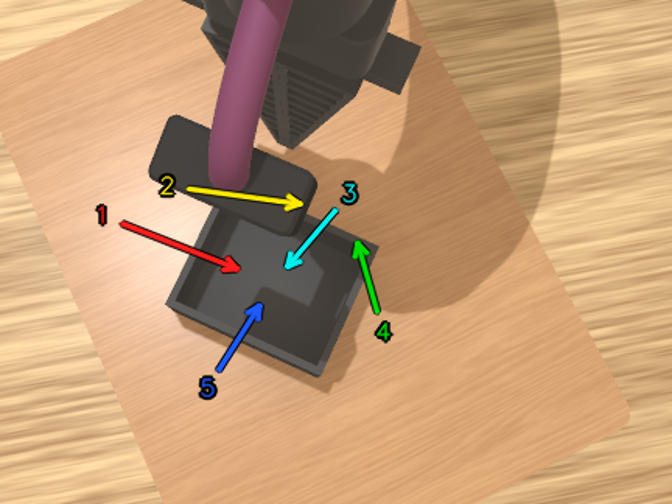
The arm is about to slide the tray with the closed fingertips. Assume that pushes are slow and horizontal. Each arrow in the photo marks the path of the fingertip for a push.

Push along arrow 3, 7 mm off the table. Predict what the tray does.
It slides along with almost no turn.
